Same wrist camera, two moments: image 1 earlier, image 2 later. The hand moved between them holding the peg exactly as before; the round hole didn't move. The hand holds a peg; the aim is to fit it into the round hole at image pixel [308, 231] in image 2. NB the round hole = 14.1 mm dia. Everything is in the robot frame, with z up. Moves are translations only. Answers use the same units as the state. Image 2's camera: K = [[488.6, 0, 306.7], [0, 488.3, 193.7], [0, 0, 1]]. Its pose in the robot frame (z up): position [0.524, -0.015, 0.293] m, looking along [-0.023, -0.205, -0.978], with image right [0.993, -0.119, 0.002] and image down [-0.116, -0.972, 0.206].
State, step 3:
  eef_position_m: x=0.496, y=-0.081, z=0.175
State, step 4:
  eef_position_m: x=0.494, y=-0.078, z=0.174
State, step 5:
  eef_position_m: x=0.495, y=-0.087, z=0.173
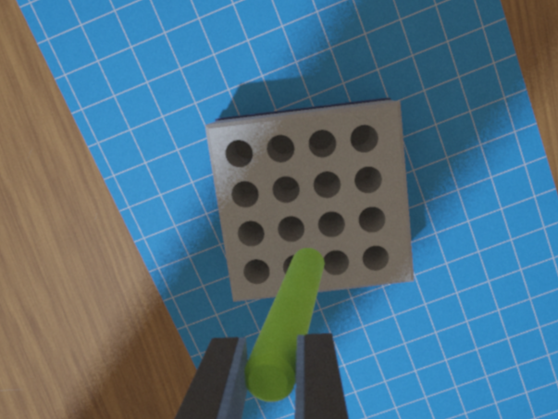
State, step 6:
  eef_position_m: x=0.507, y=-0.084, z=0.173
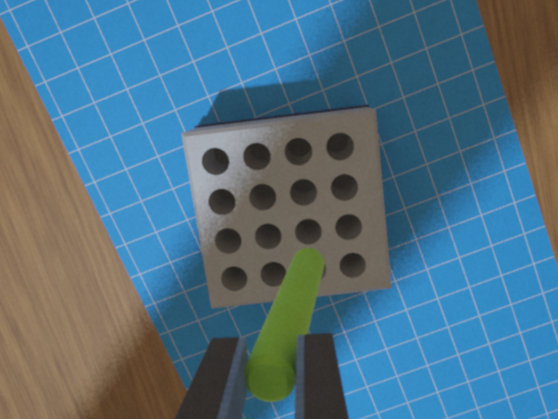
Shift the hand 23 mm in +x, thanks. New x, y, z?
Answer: x=0.530, y=-0.084, z=0.173
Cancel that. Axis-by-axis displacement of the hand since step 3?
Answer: x=0.011, y=-0.003, z=-0.002
